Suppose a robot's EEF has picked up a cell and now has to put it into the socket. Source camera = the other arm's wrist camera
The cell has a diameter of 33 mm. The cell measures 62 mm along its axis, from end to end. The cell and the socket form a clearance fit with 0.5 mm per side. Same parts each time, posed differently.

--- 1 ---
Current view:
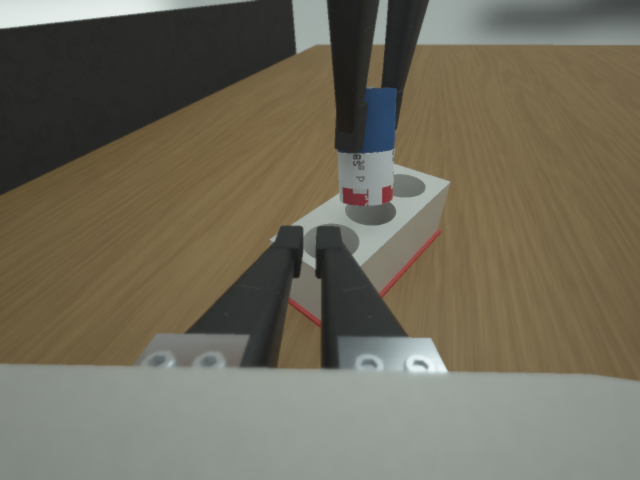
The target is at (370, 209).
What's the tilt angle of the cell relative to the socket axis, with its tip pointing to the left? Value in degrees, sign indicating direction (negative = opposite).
-4
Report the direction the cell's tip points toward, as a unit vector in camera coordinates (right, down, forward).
[0.06, 0.92, 0.39]

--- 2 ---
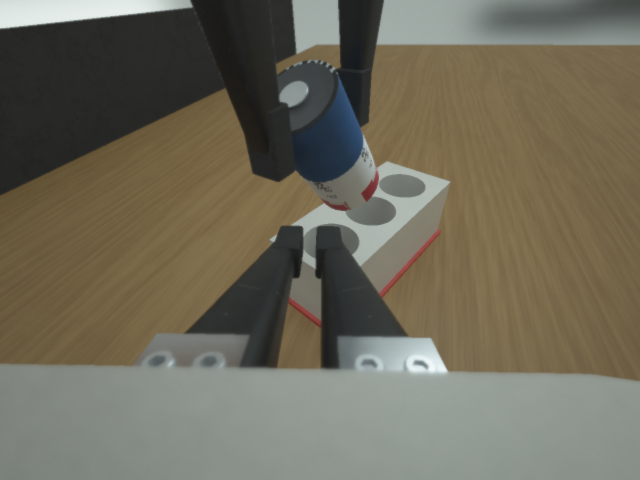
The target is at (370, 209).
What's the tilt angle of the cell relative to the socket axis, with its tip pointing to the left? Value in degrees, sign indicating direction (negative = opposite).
-17
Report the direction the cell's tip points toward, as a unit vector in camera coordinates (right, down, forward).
[0.39, 0.32, 0.86]

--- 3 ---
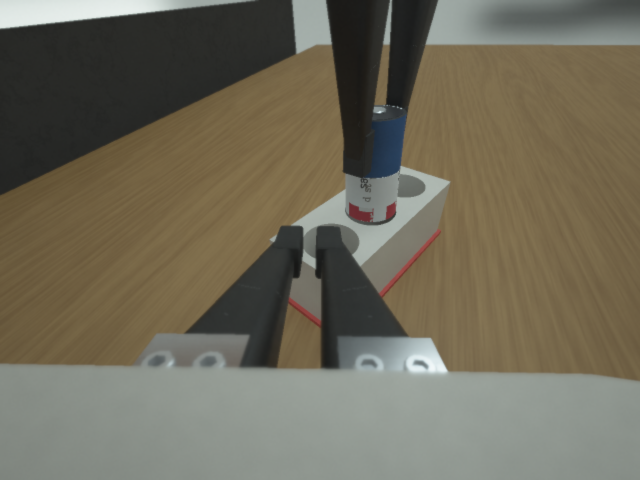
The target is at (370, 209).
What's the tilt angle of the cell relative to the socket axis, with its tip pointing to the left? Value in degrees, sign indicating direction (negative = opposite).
-2
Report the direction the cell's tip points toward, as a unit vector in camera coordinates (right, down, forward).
[0.06, 0.79, 0.61]

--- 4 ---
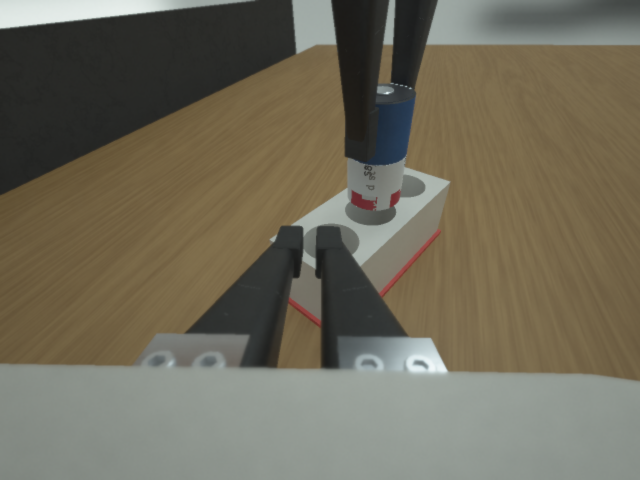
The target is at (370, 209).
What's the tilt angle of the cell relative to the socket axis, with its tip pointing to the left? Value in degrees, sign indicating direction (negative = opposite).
0
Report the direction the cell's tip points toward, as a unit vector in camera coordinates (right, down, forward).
[0.05, 0.73, 0.68]

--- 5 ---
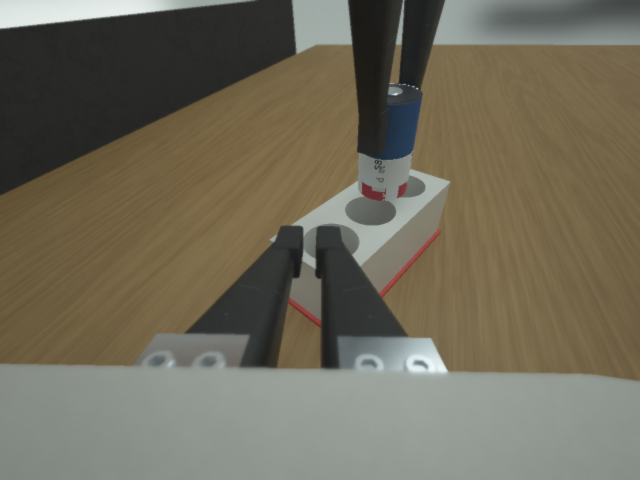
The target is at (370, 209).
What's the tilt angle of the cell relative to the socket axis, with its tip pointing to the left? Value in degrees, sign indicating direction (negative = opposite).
0
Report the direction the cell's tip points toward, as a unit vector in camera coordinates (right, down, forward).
[0.06, 0.71, 0.70]

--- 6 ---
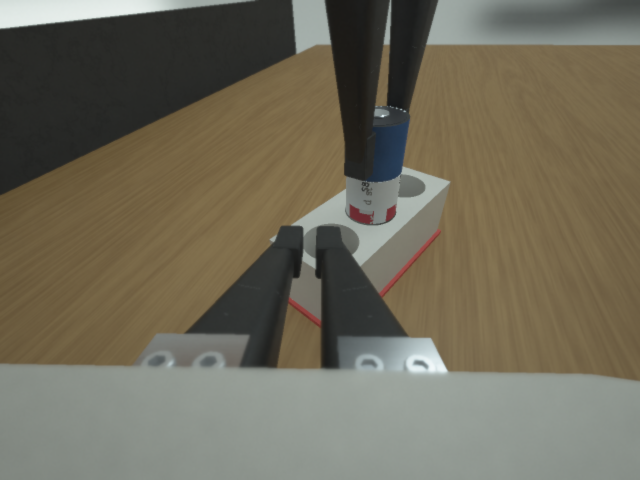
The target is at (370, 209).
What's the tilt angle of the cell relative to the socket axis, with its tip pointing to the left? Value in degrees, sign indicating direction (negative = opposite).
0
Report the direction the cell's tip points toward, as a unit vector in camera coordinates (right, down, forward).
[0.04, 0.76, 0.65]

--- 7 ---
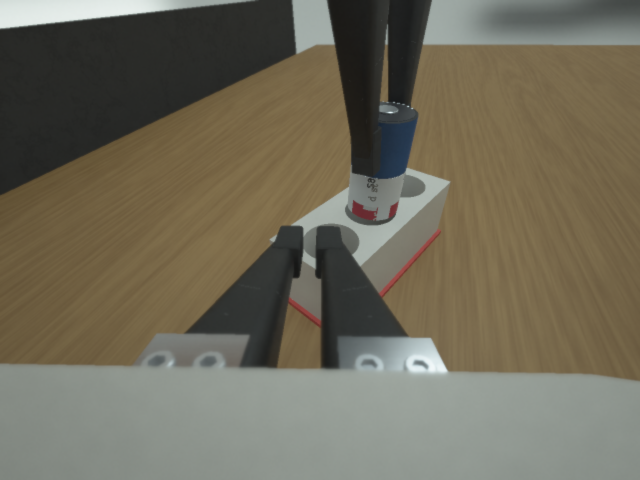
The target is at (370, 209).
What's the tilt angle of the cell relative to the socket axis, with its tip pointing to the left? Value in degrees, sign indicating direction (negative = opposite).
+3
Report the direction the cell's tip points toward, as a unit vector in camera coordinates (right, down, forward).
[-0.01, 0.74, 0.67]

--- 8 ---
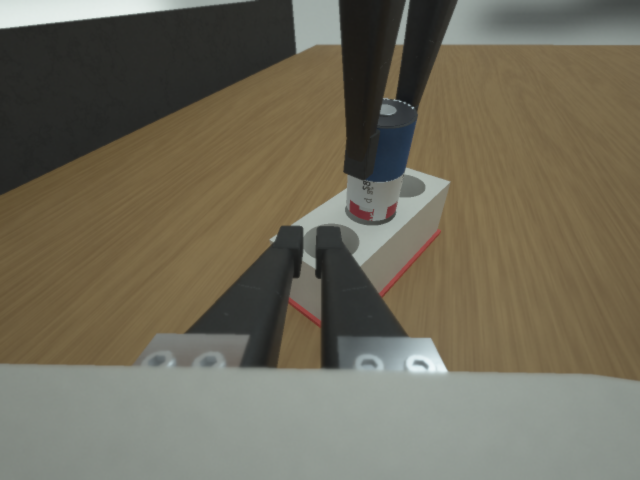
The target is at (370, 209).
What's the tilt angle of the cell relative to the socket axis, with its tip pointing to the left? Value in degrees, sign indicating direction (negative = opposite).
+2
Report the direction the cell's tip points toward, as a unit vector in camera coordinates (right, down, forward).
[0.02, 0.67, 0.75]
